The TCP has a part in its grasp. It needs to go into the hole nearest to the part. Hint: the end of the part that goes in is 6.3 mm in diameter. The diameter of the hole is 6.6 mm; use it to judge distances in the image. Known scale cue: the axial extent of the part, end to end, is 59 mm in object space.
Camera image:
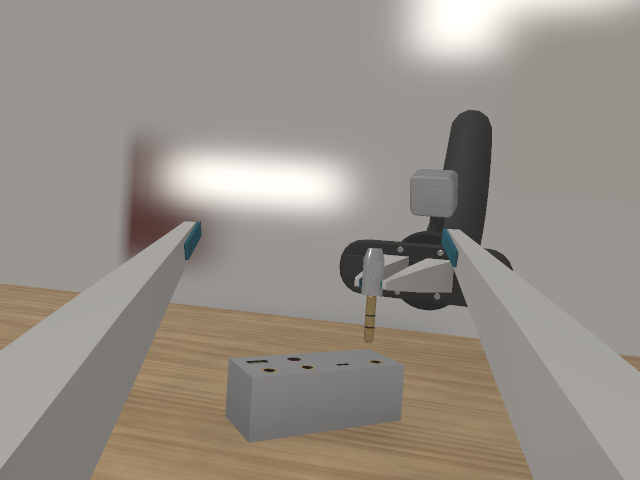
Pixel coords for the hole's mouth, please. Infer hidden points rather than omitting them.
(375, 361)
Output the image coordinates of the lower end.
(368, 341)
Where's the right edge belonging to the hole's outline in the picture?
(380, 362)
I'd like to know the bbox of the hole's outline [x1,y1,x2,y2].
[370, 360, 380, 363]
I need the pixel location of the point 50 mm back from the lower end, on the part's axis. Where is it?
(373, 263)
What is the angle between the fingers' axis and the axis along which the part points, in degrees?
90°
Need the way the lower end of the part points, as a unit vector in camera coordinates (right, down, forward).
[-0.07, 1.00, 0.03]
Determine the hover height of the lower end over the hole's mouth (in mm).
11.9 mm
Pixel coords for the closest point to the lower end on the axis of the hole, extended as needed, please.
(376, 343)
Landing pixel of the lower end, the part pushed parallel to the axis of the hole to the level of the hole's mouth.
(367, 360)
